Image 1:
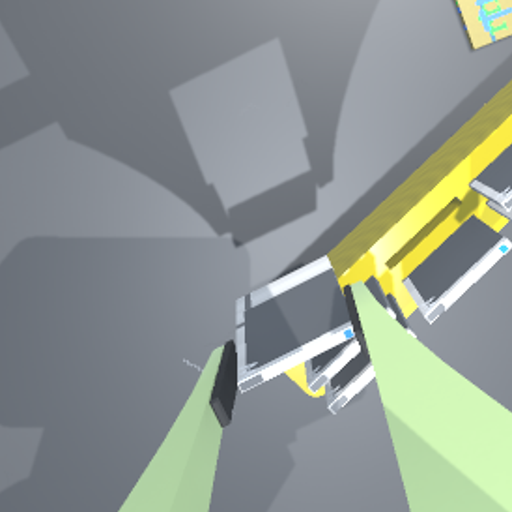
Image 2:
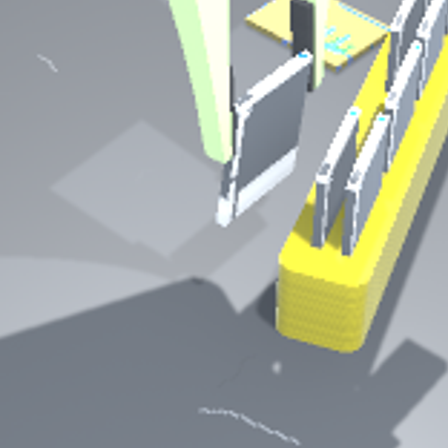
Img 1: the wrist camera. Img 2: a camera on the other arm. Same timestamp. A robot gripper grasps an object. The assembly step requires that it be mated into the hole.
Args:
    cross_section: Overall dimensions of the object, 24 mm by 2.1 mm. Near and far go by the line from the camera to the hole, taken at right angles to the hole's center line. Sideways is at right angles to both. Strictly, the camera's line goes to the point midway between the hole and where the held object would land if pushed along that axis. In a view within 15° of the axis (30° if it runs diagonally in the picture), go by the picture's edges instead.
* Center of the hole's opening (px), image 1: (423, 233)
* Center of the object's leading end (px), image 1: (283, 281)
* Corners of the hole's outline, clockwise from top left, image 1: (384, 263), (456, 195), (462, 202), (390, 270)
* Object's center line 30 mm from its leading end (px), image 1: (297, 352)
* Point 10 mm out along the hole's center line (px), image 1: (435, 246)
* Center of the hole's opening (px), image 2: (369, 133)
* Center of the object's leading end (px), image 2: (255, 196)
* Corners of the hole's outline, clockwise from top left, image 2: (379, 101), (389, 104), (359, 167), (349, 164)
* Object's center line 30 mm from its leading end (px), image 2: (272, 85)
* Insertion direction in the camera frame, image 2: [-0.05, 0.80, 0.60]
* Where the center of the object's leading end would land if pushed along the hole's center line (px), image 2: (255, 204)
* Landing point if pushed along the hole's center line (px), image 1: (283, 277)
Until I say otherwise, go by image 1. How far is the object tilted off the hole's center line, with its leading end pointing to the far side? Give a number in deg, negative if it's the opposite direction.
-4
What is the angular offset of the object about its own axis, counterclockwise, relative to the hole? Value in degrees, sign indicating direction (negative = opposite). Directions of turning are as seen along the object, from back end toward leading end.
-18
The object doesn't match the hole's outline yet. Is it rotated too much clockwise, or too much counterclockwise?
It's rotated too much clockwise.
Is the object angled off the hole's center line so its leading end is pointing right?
No
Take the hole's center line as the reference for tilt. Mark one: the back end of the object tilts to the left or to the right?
right
